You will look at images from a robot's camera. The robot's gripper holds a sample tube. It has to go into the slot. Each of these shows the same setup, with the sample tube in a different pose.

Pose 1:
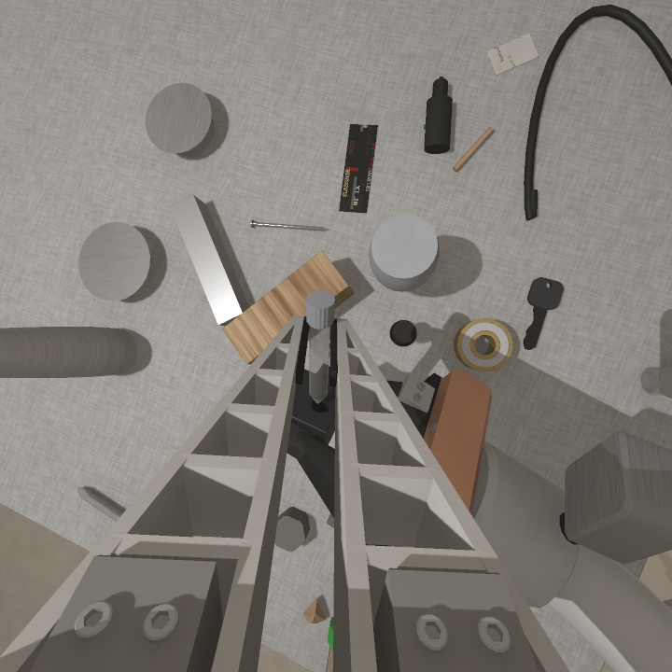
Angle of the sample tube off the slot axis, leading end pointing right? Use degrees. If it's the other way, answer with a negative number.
5
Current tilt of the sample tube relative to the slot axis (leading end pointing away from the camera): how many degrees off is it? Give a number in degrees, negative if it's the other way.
-3
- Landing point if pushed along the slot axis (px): (317, 406)

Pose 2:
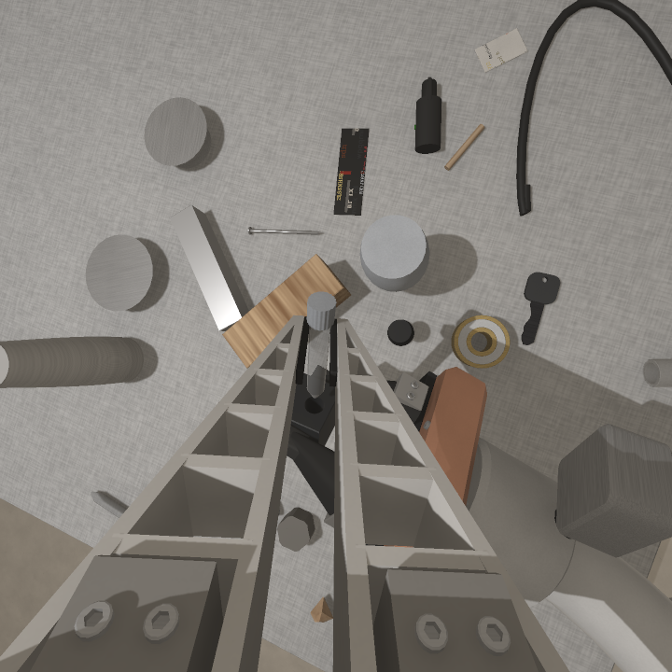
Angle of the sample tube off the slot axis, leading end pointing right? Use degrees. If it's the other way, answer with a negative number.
0
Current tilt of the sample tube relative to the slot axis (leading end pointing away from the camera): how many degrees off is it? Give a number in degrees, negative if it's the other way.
0
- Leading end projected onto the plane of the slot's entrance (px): (314, 404)
